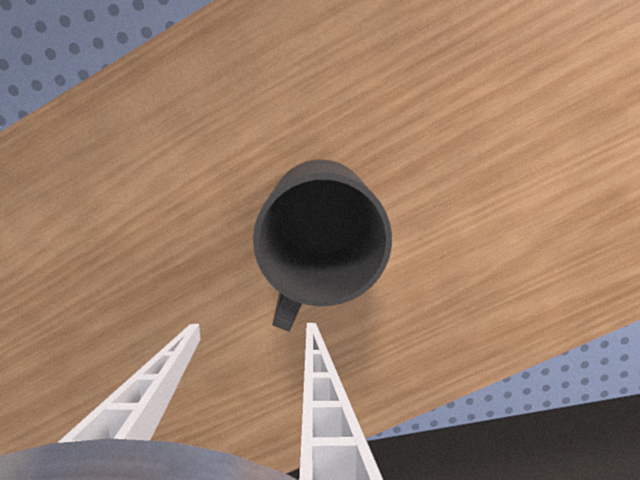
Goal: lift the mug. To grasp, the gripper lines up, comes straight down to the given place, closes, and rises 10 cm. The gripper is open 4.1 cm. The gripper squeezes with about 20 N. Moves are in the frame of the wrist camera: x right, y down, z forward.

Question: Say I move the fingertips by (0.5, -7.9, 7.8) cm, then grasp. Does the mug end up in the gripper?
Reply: No.

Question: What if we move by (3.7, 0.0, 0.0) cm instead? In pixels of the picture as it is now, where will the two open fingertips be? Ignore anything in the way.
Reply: (296, 331) and (403, 330)

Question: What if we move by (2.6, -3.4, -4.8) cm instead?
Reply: (240, 244) and (399, 243)
